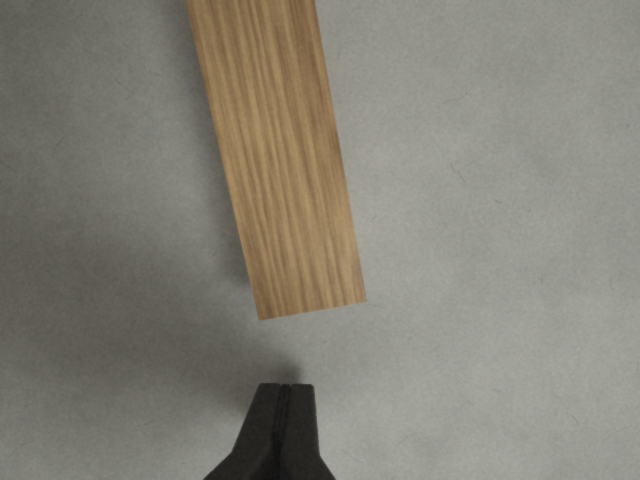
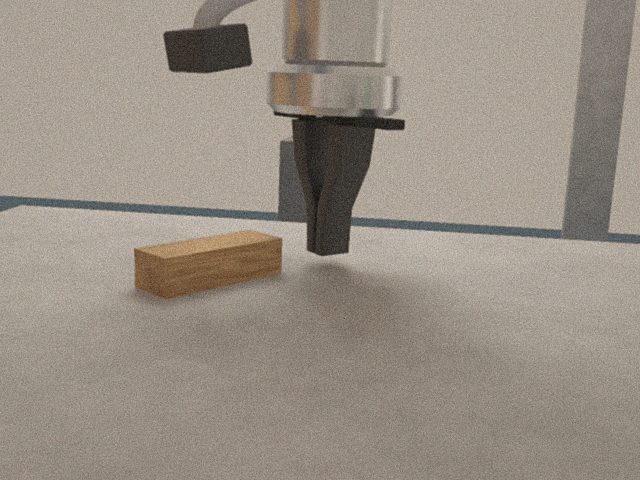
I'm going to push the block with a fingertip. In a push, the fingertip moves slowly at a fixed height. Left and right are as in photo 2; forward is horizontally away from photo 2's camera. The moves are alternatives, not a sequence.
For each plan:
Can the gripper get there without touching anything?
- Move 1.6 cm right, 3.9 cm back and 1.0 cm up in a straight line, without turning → Yes
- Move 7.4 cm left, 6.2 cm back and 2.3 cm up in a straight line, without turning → No
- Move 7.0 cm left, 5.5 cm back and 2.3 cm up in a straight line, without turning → No
